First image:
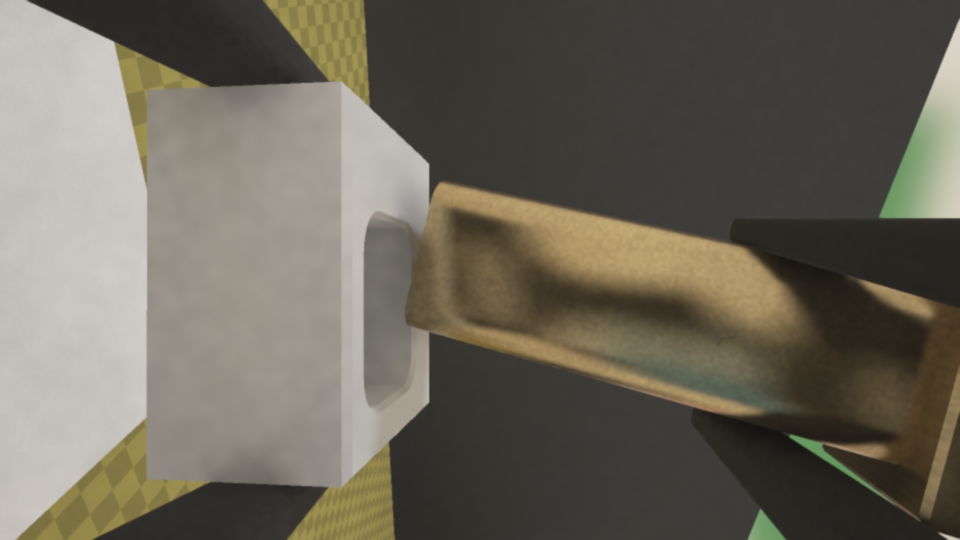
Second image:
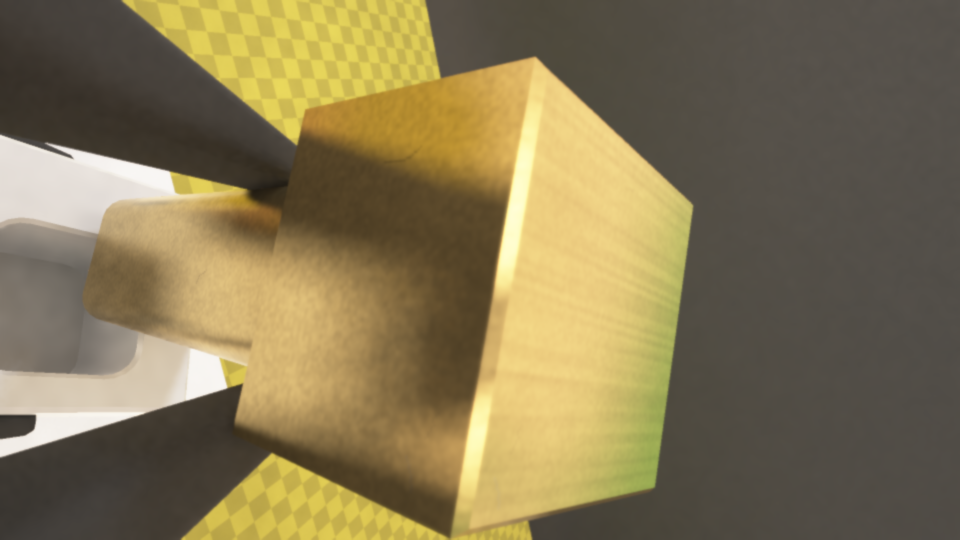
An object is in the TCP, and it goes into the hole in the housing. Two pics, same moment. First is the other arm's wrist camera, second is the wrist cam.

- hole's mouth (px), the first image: (394, 309)
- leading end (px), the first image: (442, 257)
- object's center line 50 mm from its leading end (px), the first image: (673, 314)
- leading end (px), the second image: (161, 268)
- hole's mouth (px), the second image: (70, 301)
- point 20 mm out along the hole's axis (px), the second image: (115, 288)
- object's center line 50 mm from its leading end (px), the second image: (261, 280)
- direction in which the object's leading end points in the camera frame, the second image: [-0.78, -0.06, 0.63]
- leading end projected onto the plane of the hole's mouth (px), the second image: (147, 271)
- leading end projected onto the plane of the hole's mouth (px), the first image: (415, 257)
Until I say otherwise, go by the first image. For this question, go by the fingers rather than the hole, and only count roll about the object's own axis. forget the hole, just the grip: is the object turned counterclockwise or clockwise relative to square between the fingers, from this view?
clockwise
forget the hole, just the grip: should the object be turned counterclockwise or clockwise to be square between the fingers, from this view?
counterclockwise
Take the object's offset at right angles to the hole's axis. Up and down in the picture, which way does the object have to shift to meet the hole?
Down
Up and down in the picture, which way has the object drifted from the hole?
Up
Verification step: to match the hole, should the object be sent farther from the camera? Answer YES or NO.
NO
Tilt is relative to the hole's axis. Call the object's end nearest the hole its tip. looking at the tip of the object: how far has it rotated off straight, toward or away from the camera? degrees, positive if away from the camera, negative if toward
+7°
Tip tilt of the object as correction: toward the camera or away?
As correction, the tip should be tilted 7° toward the camera.
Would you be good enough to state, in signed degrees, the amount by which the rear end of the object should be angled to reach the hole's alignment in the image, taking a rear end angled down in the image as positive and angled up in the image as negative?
-14°
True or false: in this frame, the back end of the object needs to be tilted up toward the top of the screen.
True
